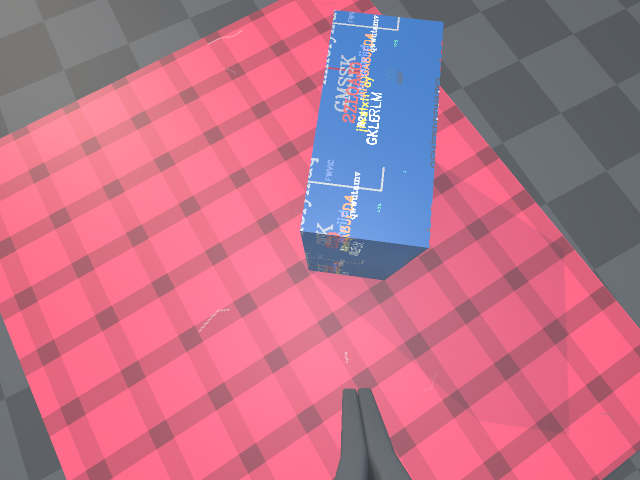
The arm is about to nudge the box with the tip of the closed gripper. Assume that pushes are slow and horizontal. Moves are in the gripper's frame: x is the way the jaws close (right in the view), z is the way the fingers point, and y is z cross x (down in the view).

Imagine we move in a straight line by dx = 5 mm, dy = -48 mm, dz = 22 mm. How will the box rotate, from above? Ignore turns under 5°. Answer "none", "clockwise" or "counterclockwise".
none

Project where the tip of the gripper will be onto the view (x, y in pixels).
(366, 235)

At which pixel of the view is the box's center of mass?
(363, 168)

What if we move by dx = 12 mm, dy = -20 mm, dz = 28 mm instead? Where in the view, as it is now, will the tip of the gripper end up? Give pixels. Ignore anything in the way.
(383, 309)

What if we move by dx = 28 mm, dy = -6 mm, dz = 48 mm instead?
(411, 320)
